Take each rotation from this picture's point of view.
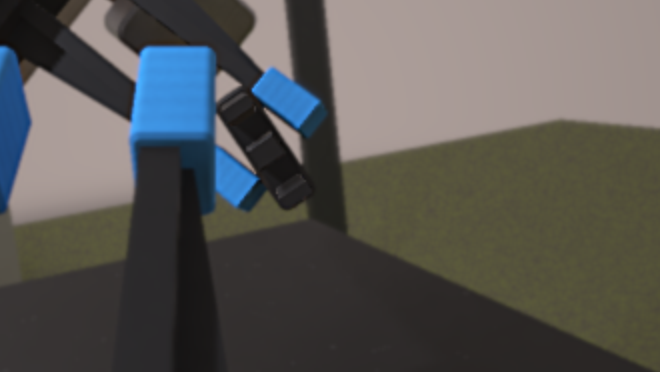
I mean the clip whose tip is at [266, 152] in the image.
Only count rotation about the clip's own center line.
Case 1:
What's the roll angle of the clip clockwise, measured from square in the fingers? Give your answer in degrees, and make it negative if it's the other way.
17.8
